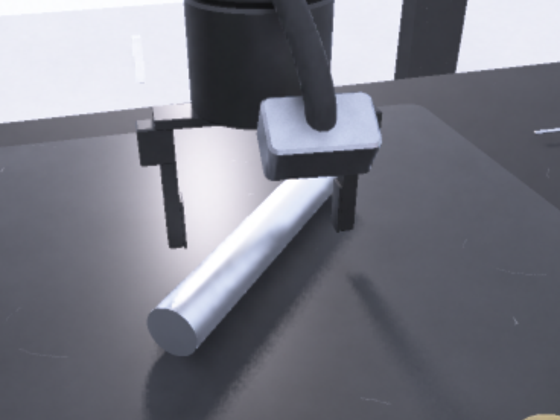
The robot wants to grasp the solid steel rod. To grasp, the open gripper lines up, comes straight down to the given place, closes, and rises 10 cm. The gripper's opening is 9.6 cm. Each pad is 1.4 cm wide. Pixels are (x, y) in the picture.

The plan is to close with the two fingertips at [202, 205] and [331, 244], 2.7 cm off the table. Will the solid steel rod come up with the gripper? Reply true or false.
false
